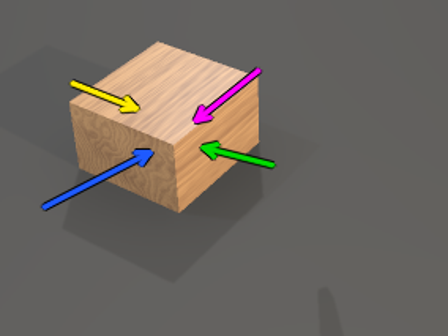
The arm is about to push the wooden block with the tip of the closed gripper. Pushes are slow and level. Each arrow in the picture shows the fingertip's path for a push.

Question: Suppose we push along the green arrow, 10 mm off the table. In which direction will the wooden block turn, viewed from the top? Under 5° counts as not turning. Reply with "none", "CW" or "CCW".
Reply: none
